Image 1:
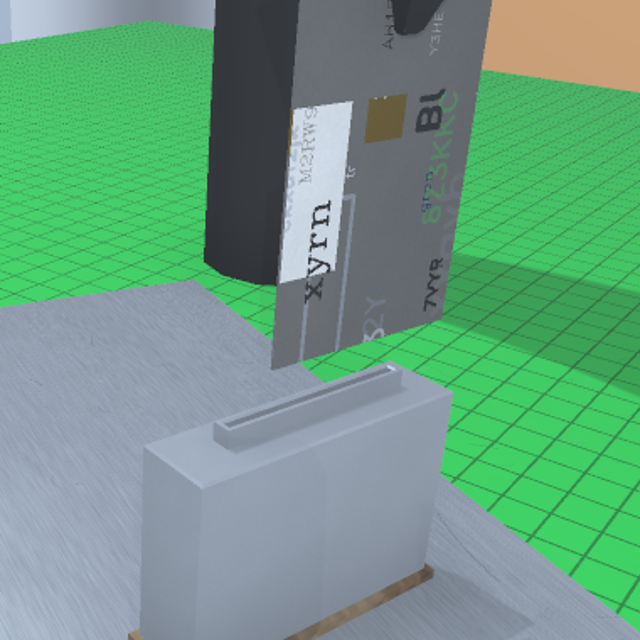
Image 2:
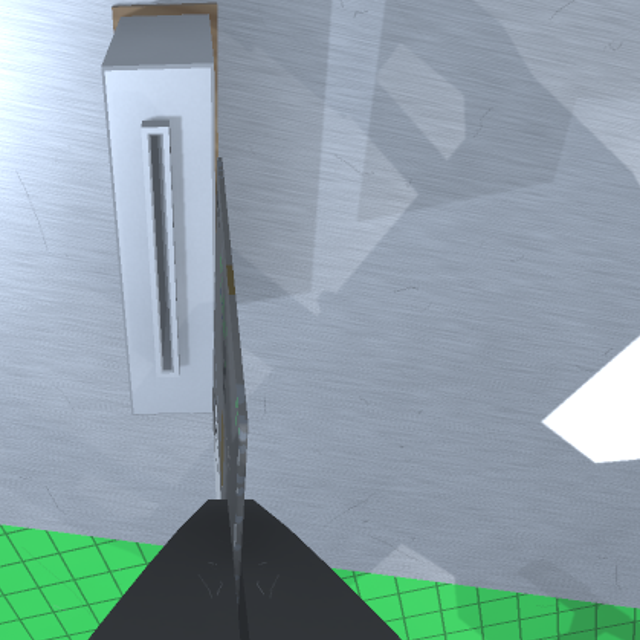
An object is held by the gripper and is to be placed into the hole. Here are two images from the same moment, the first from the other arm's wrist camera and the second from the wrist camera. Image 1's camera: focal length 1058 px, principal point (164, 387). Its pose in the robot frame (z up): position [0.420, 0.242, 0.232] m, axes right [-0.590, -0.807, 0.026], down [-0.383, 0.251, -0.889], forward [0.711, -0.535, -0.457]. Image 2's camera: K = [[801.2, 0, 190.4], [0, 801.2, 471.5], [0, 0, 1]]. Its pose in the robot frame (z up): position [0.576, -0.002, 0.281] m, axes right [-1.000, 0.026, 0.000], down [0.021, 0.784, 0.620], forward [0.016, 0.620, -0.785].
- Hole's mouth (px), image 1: (313, 394)
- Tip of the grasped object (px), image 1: (360, 343)
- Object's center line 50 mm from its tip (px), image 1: (386, 128)
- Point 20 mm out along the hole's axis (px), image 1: (320, 320)
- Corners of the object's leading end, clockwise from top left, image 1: (274, 368), (434, 319), (437, 321), (277, 369)
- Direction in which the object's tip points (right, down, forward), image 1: [-0.03, 0.89, 0.46]
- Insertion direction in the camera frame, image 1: [-0.03, 0.89, 0.46]
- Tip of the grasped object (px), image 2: (216, 292)
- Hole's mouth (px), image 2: (162, 264)
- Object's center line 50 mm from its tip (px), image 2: (224, 434)
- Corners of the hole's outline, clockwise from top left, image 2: (149, 137), (160, 136), (172, 370), (162, 370)
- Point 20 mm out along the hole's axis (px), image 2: (159, 305)
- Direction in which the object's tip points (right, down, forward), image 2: [0.00, -0.62, 0.78]
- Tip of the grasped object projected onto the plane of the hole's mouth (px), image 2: (214, 256)
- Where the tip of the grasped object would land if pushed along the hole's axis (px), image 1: (352, 411)
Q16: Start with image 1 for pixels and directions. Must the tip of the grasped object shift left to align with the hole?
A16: Yes
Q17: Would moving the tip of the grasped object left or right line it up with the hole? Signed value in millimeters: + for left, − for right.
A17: 10
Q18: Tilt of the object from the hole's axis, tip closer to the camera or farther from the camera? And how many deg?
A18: 0 deg
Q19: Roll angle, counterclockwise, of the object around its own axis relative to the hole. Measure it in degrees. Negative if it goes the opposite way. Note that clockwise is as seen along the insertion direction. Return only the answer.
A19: -2
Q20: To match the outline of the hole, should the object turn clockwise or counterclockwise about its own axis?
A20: Counterclockwise
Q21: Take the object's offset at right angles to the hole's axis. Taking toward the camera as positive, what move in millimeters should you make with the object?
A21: -7 mm
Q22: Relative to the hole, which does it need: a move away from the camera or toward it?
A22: away
